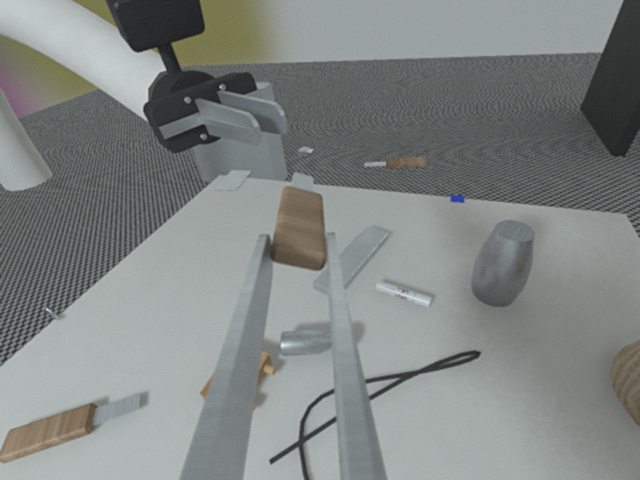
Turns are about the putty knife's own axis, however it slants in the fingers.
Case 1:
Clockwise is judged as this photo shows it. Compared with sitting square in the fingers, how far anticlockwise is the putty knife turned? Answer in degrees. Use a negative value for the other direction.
-16
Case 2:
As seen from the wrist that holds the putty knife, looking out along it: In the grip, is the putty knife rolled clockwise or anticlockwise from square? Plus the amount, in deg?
16 deg clockwise
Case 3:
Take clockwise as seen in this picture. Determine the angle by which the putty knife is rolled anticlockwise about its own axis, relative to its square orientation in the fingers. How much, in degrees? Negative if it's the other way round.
-16
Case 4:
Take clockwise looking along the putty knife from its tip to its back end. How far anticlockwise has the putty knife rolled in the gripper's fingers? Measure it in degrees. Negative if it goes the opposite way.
+16
